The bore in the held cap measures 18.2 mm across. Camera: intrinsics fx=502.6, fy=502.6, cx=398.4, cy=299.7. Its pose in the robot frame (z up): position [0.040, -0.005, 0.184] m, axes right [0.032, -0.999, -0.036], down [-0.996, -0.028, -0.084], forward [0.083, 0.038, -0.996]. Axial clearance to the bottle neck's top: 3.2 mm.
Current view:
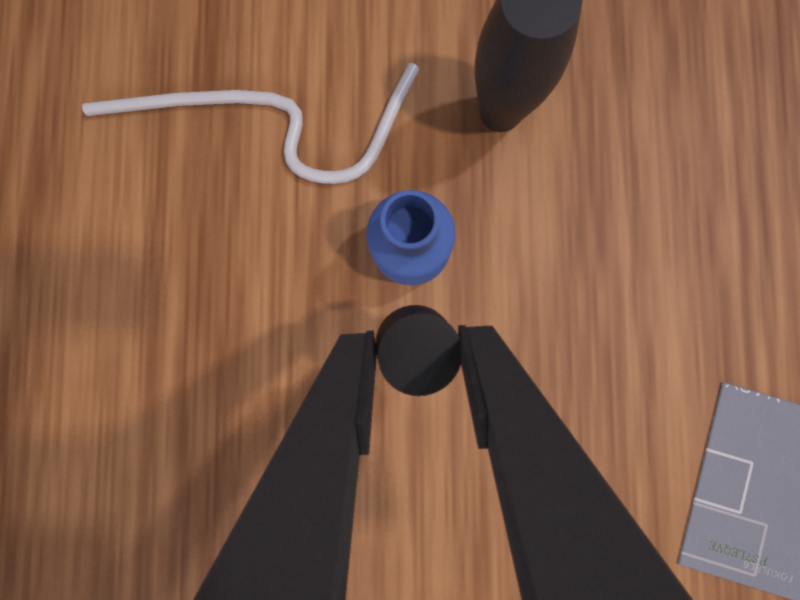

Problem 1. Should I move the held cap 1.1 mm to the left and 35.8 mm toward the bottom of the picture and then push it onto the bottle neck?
No. That move goes the wrong way. Tilt the held cap's upper end 8° to the left and 15° toward the top of the picture, pivoting on its lower end. Shift the held cap 1.1 mm to the left and 35.8 mm toward the top of the picture. Then guide it straight on.
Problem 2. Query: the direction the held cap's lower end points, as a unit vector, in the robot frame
[0.25, 0.15, -0.96]
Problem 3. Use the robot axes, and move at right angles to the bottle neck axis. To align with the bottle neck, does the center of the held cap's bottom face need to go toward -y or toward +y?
+y
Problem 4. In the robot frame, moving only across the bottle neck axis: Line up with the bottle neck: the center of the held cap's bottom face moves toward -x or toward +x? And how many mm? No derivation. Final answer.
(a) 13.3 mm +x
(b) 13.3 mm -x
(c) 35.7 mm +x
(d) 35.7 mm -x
c
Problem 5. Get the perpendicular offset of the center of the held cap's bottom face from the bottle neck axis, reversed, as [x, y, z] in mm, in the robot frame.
[35.7, 2.3, 0.0]
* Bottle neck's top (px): [409, 219]
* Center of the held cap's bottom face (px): [414, 343]
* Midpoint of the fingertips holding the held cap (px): [416, 341]
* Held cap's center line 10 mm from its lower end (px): [419, 352]
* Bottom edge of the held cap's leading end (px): [412, 380]
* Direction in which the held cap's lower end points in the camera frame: [-0.10, -0.17, 0.98]
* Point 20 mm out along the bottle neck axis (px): [408, 199]
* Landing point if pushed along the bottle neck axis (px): [414, 343]
